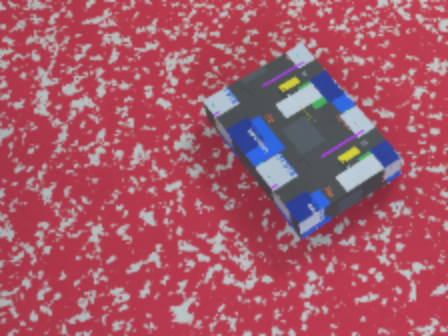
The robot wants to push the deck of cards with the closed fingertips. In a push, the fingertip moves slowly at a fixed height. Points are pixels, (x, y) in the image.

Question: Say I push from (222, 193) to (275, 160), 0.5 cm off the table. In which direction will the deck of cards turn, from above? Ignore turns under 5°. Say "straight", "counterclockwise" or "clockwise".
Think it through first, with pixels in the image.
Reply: In the image, it goes mostly right.
The center of mass is at (301, 137). Projected to the push's height, it's at (302, 141).
The push's line passes through the center of mass.
Pushing right, through the center of mass, slides it with almost no turn.
Answer: straight
